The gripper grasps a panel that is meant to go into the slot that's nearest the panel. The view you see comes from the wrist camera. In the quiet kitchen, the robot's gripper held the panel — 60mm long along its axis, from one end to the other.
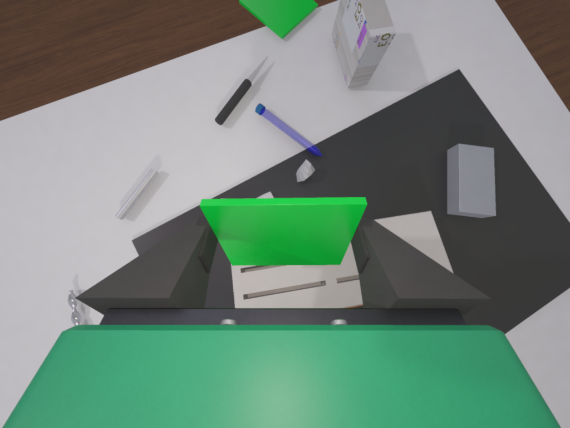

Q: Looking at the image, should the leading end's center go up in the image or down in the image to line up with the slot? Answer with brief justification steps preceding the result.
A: Leading end at [286, 262], slot at [281, 263]
Gap along the axis ≈ 46.7 mm
Pushed straight in, it lands at [284, 267]
Its miss has a component of 3.4 px down in the image
Scale that way ≈ 1.26 px/mm
Offset = 3.4 / 1.26 = 2.7 mm
So: up

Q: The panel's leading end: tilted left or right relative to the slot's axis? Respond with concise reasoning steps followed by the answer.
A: Leading end at [286, 262]
50 mm back along its center line: [283, 215]
If it were straight, that would be at [289, 252]
The difference has a component of 5.2 px left
At about 2.4 px/mm, that's 5.2 / 2.4 = 2.2 mm
Its rear end leans asin(2.2 / 50) = 3° that way, so its leading end points right
So: right

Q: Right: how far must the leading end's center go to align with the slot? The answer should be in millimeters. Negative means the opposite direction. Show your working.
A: Leading end at [286, 262], slot at [281, 263]
Gap along the axis ≈ 46.7 mm
Pushed straight in, it lands at [284, 267]
Its miss has a component of 3.6 px right
Scale that way ≈ 1.23 px/mm
Offset = 3.6 / 1.23 = 2.9 mm
So: -2.9

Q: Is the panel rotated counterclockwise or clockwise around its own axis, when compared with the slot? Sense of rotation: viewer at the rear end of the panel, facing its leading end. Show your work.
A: Across its leading end, its midline runs from [232, 263] to [339, 262]
Matched to the slot, that would run from [232, 271] to [337, 254]
So it's rolled about 10° clockwise
So: clockwise

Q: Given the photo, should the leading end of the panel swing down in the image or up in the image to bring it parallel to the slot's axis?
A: up

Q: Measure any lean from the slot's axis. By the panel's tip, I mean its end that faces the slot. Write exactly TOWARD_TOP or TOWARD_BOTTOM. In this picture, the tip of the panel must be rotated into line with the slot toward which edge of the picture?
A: TOWARD_TOP

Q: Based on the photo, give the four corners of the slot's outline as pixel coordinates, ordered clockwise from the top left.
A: [240, 268], [320, 255], [321, 259], [240, 273]

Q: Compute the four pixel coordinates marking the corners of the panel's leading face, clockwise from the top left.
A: [233, 260], [339, 259], [340, 265], [232, 265]

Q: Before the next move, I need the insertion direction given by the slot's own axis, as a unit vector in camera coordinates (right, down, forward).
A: [-0.02, 0.29, 0.96]

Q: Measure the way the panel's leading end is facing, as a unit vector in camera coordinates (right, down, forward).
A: [0.02, 0.58, 0.81]
